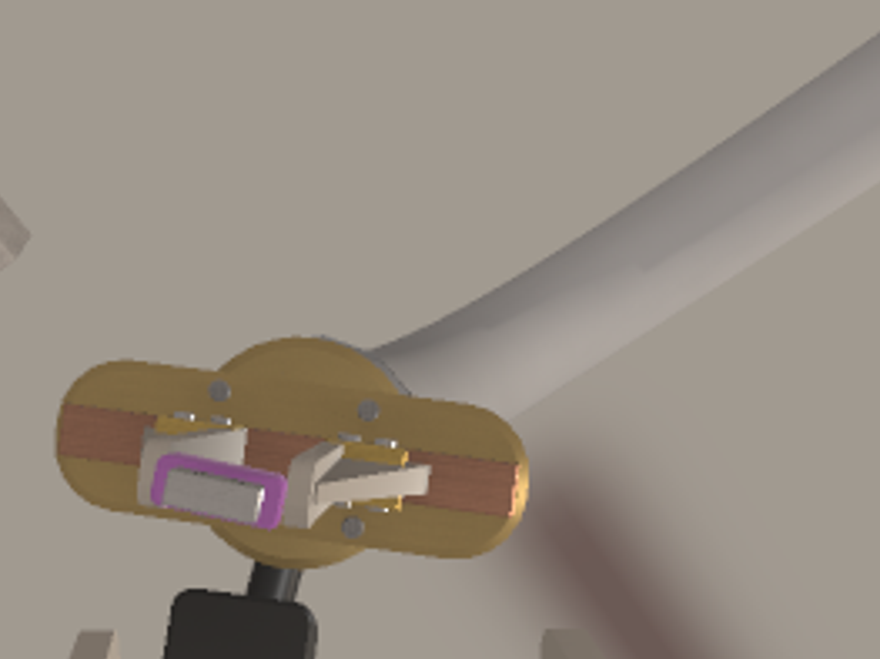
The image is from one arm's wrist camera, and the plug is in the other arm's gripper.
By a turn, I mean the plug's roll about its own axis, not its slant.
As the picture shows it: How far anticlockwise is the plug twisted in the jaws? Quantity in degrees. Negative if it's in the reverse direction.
-5
